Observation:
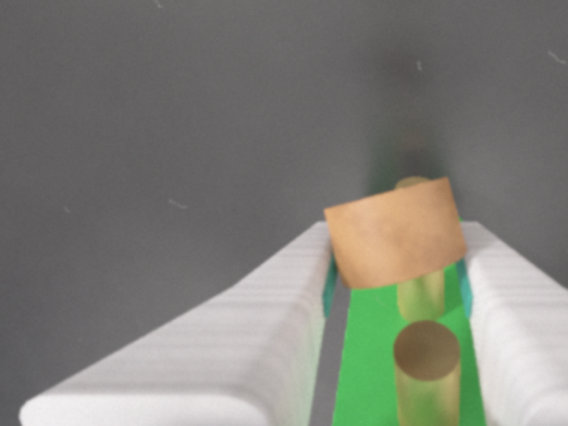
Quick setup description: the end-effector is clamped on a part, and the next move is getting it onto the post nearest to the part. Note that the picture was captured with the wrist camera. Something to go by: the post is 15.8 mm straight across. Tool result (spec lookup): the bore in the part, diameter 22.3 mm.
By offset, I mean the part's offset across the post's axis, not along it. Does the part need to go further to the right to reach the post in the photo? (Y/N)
Y
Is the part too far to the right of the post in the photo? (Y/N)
N
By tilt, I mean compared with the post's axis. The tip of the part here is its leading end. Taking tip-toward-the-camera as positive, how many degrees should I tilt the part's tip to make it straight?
-31 degrees
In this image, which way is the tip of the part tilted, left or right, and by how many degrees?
Right, 12 degrees
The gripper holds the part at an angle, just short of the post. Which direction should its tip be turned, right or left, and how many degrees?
Left, 12 degrees
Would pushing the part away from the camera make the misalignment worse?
Yes
